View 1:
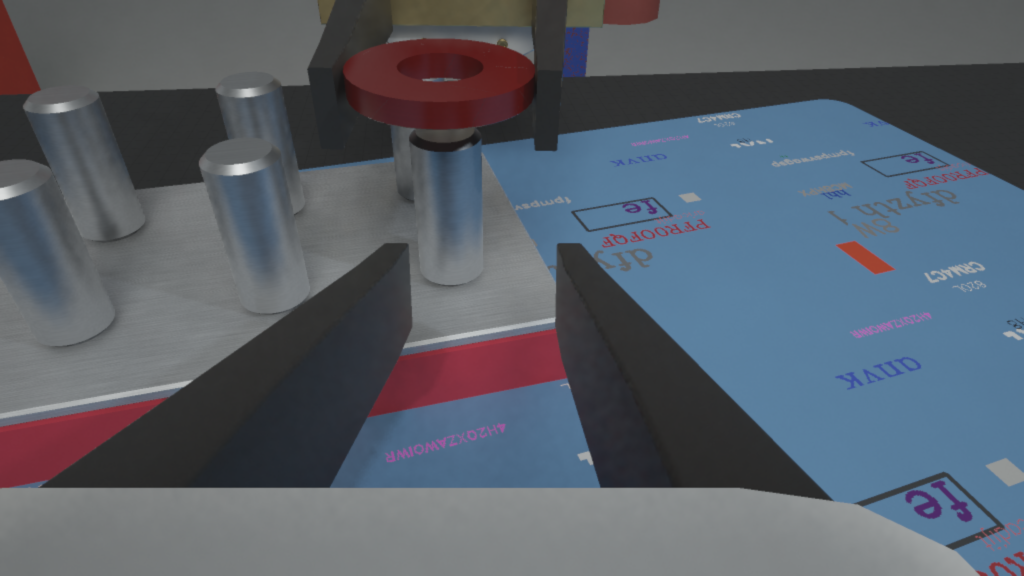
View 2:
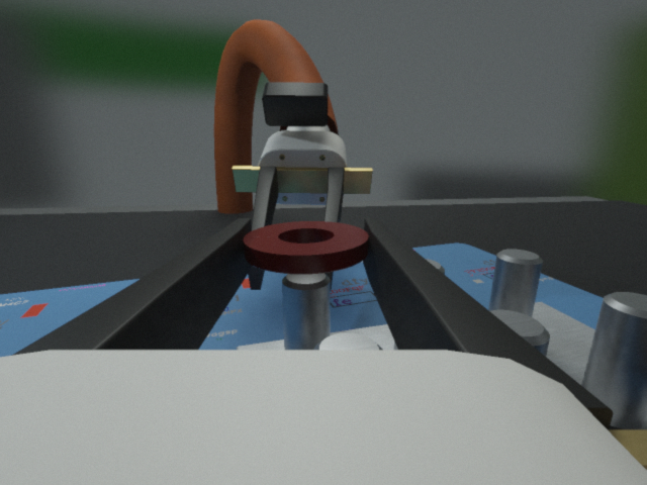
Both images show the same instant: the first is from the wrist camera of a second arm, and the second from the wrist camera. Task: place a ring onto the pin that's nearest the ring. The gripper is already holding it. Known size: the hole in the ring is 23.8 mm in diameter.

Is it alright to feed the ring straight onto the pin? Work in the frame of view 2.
Yes. It's lined up and straight, so slide it straight on.
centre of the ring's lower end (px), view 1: x=441, y=92
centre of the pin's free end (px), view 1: x=445, y=130
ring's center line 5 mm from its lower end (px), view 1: x=440, y=75
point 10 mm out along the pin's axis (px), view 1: x=443, y=96
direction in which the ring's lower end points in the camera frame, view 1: [-0.03, 0.80, 0.60]
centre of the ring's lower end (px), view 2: x=306, y=251
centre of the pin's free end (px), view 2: x=306, y=275
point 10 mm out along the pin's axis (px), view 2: x=305, y=254
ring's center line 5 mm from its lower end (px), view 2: x=306, y=240
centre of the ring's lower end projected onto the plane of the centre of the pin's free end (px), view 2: x=307, y=275
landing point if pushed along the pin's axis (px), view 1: x=443, y=130
